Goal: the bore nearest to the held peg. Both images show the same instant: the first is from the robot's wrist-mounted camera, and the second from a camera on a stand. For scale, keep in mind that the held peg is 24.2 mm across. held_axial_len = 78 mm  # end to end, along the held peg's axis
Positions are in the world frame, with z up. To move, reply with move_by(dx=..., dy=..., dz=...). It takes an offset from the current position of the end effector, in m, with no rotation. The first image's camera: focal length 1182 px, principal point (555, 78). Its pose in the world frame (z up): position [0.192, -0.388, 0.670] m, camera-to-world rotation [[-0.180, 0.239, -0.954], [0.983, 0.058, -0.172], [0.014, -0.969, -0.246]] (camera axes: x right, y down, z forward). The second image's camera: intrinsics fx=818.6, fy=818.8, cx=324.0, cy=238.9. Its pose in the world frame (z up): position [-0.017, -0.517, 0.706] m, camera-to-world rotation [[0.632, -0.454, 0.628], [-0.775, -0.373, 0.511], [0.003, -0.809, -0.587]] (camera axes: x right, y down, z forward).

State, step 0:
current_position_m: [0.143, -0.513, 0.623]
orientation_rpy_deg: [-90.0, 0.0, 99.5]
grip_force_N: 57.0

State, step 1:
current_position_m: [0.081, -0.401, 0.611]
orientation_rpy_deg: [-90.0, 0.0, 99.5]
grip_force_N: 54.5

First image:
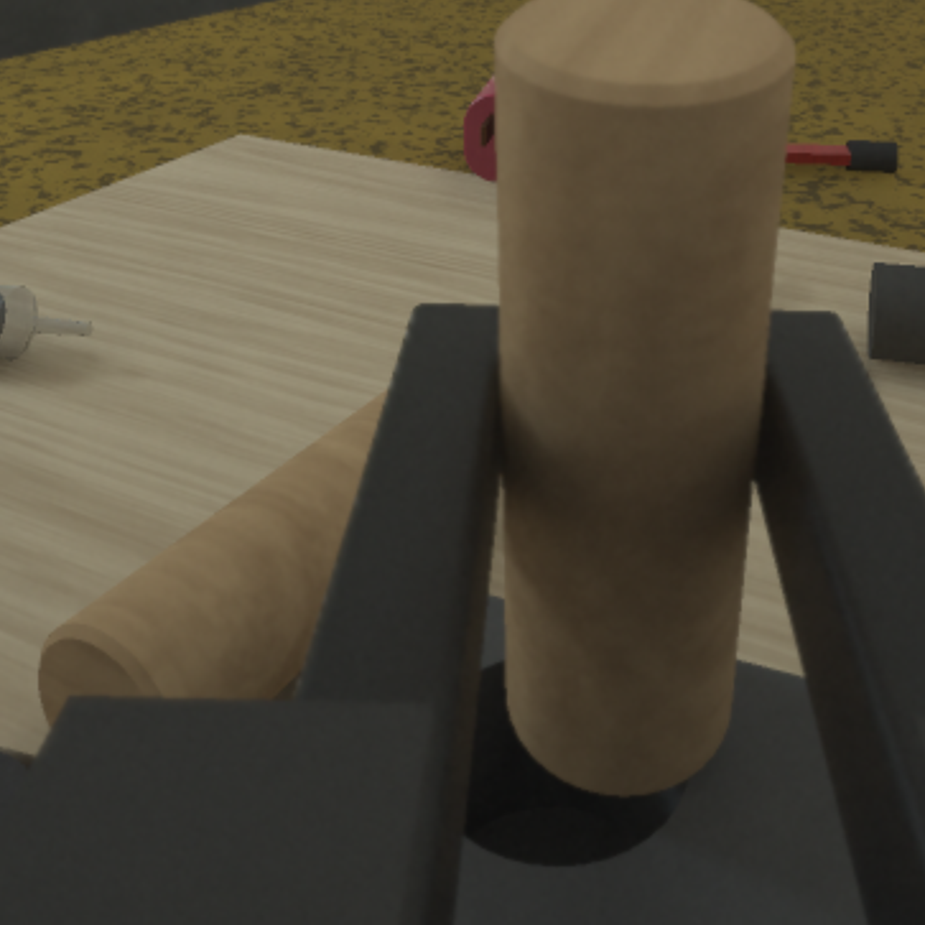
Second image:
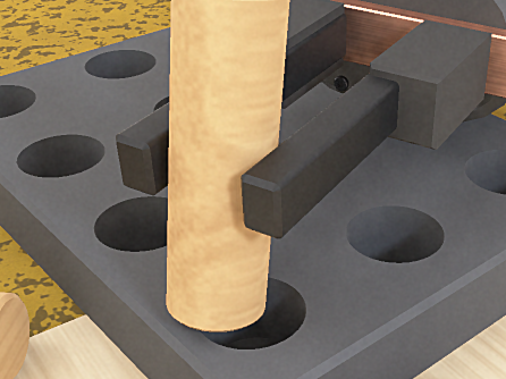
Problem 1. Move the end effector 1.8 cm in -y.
move_by(dx=0.000, dy=-0.018, dz=0.000)

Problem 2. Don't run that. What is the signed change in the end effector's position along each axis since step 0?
[-0.062, 0.112, -0.012]

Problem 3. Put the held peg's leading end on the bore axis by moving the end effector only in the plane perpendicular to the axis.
move_by(dx=0.006, dy=-0.006, dz=0.000)
